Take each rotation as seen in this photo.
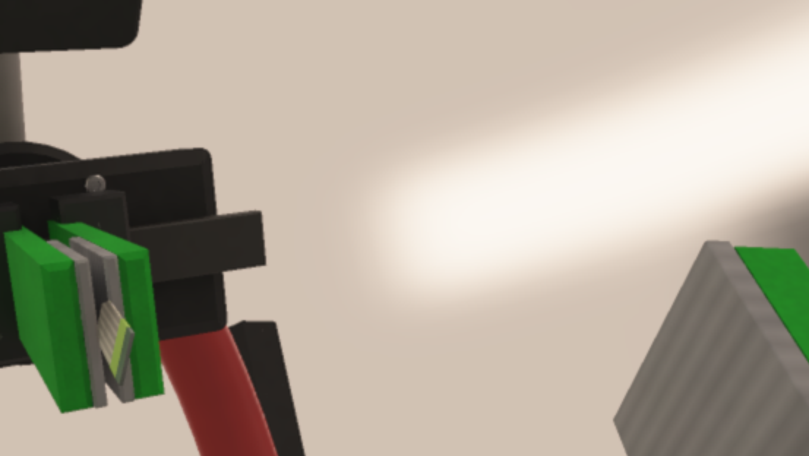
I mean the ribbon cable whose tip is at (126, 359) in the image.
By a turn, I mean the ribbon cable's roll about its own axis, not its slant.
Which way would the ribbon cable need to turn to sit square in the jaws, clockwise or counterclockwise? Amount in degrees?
counterclockwise, 19 degrees

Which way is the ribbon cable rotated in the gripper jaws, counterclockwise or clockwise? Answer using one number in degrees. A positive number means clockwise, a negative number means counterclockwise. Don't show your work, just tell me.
19
